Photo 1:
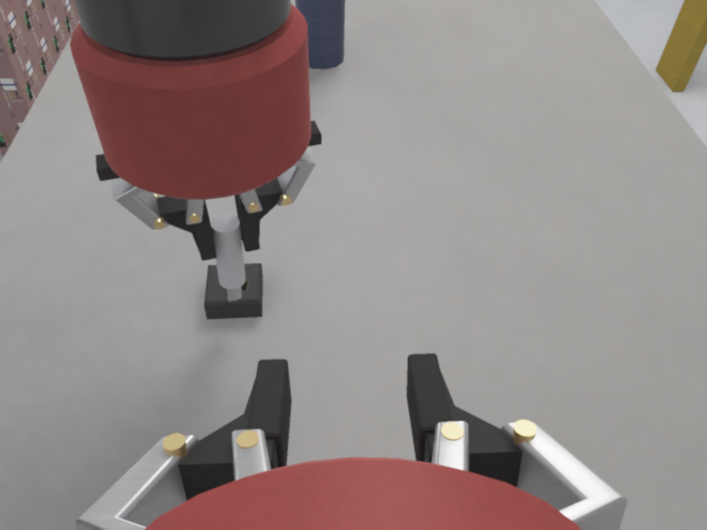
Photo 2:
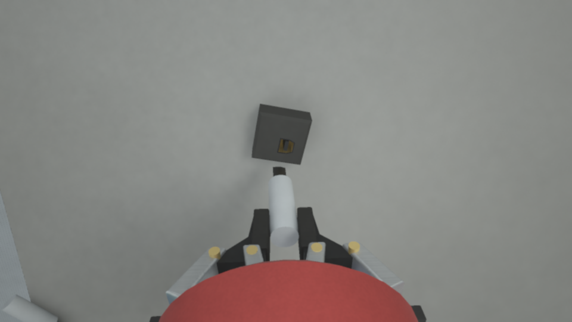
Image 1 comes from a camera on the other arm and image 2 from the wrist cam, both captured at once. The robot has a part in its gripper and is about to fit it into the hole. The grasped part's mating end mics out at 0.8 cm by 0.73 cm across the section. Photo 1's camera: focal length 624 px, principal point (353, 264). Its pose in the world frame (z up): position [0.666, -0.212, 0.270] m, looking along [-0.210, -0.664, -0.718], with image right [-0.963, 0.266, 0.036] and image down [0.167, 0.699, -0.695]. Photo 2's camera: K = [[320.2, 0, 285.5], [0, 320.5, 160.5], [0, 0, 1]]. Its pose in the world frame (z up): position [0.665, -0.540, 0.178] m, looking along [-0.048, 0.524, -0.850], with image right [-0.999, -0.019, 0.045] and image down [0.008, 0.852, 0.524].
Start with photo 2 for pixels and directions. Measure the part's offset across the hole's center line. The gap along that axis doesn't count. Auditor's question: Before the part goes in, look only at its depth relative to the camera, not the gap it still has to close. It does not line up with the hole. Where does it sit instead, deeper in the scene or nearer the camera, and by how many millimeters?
Deeper in the scene, 12.5 mm
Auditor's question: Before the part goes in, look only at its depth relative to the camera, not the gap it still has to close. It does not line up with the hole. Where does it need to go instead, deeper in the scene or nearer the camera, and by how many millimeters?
Nearer the camera, 12.5 mm
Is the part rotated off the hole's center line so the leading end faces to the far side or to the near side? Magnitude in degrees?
near side, 1.1°
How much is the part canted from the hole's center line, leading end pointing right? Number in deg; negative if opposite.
-1.1
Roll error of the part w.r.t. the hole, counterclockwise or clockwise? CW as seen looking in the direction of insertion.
counterclockwise
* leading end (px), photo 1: (234, 295)
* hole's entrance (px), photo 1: (240, 285)
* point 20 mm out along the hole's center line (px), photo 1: (236, 260)
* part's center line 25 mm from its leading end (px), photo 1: (230, 262)
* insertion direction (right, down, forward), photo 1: [-0.04, 0.70, 0.72]
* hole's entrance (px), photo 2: (286, 146)
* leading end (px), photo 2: (279, 172)
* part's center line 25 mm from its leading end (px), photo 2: (281, 199)
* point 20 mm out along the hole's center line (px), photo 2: (287, 164)
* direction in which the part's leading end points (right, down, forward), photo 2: [-0.07, -0.54, 0.84]
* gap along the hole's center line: 7.5 mm
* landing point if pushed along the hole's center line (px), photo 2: (278, 165)
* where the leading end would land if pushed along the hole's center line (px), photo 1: (235, 304)
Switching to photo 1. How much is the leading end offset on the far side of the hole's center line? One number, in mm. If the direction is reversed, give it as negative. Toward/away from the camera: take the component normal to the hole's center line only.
-13.0
